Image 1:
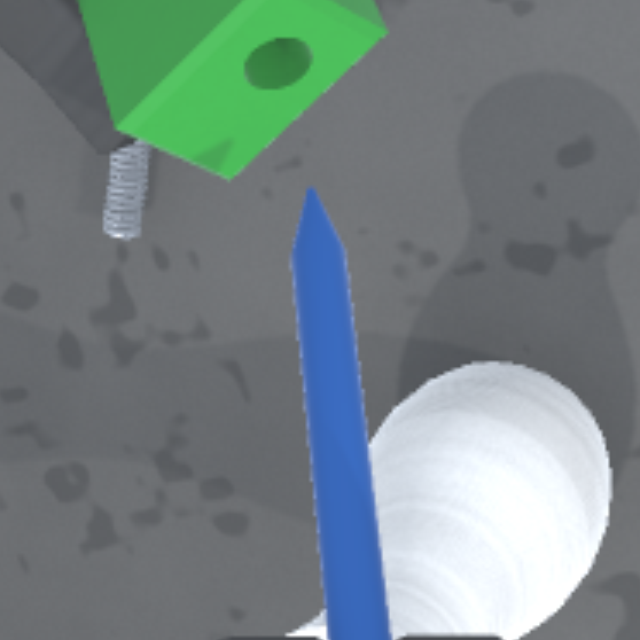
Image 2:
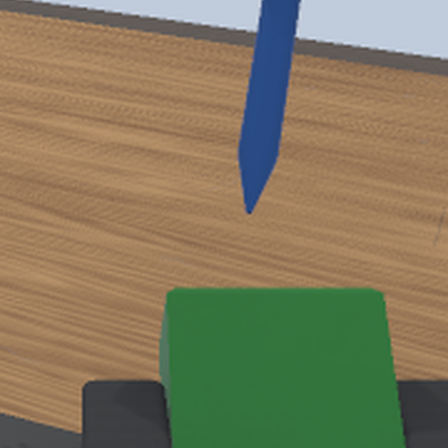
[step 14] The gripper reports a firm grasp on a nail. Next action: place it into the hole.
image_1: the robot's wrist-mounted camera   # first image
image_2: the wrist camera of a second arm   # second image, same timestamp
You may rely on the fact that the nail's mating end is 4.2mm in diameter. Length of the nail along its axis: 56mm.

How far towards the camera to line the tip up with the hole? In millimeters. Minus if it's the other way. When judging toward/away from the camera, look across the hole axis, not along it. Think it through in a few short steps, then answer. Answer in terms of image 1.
Image 1: tip at [310, 189], hole at [278, 63]
Image 2: tip at [248, 212], hole at [233, 311]
Let g be the gap along the axis, d the offset away from image 1's camera, and s the offset to the right in image 1
s ≈ -1.2 mm
In image 1 it looks 10.0 mm out along the axis: 0.72 g + 0.69 d = 10.0
In image 2 it looks 9.6 mm out along the axis: 0.93 g - 0.34 d - 0.15 s = 9.6
Solving: g = 11.2 mm, d = 2.8 mm
Answer: 2.8

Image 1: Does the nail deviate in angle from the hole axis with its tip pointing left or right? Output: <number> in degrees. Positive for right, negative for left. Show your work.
Tip at [310, 189]
30 mm back along its center line: [349, 545]
If it were straight, that would be at [434, 512]
The difference has a component of 92.4 px left
At about 14.94 px/mm, that's 92.4 / 14.94 = 6.2 mm
Its rear end leans asin(6.2 / 30) = 12° that way, so its tip points right
Answer: 12

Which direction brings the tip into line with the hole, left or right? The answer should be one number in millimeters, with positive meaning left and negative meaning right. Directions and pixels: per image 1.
-1.2
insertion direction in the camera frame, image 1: [-0.18, -0.70, 0.69]
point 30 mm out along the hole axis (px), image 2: [214, 45]
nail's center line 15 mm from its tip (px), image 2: [268, 83]
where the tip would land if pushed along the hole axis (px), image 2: [257, 318]
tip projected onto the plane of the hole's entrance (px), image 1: [273, 91]
